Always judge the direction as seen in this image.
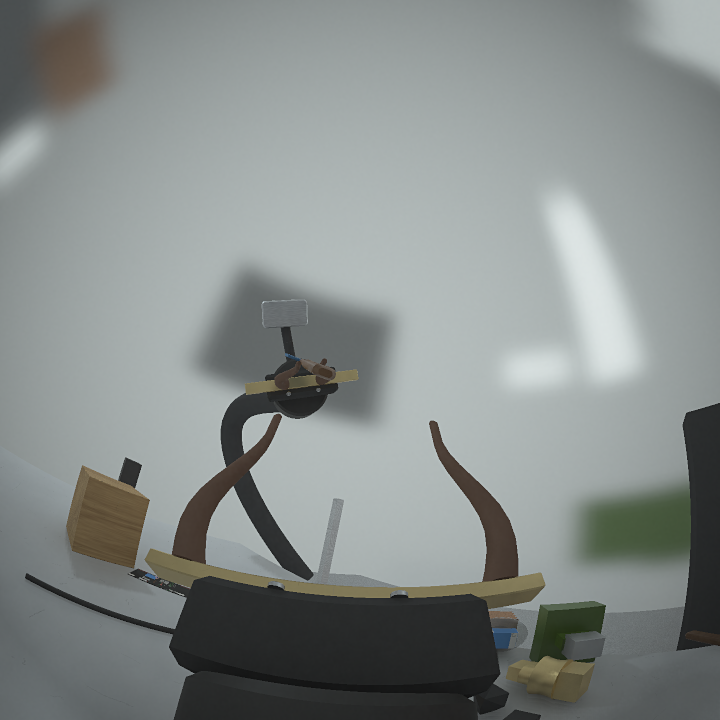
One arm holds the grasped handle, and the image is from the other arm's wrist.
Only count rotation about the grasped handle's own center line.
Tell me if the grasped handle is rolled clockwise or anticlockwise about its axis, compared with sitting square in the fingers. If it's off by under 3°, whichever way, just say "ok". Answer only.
Clockwise

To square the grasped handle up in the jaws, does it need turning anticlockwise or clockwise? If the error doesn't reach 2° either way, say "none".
Anticlockwise
